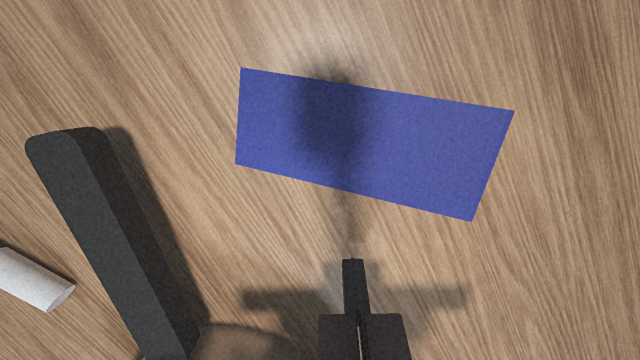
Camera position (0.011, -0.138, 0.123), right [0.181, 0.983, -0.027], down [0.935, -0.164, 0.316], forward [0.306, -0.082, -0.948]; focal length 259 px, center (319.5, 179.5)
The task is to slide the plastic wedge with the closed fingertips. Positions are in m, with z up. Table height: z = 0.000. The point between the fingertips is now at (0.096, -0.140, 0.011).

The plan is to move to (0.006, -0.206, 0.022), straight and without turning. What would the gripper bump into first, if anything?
Nothing

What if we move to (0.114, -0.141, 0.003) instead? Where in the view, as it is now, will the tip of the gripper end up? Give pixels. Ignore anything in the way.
(354, 285)
